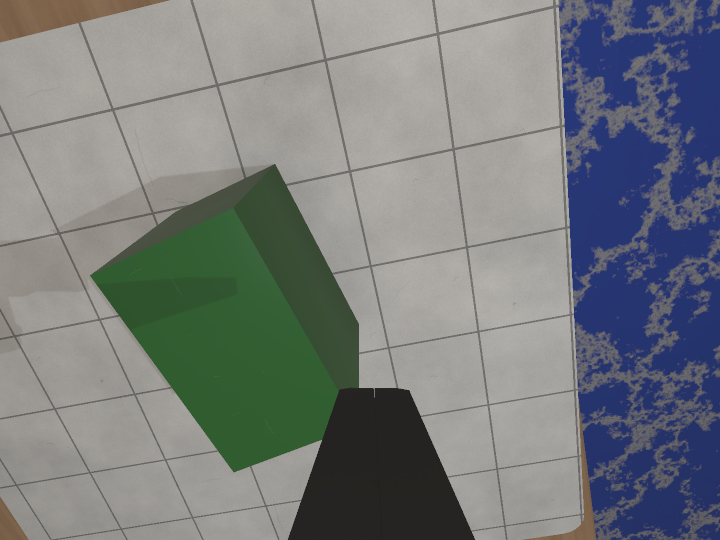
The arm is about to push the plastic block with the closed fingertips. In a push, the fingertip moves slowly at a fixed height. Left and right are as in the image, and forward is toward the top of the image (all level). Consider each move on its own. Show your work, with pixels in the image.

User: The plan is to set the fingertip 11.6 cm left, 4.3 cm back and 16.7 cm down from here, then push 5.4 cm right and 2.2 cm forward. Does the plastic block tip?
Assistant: Center of mass: (256, 305)
Path: (160, 277) to (252, 240)
The push is 0.5 cm up, and the edge of the base is 3.5 cm past the center of mass.
Tipping takes table friction over about 7.0, and most tables have less.
Answer: No

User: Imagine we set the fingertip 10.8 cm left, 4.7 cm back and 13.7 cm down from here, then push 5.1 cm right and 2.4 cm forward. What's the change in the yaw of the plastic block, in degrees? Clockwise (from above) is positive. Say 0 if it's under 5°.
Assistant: Center of mass: (256, 305)
Path: (154, 306) to (251, 263)
Looking along the push, its line passes 1.8 cm left of the center of mass.
Pushing on the left turns it clockwise.
Answer: 36
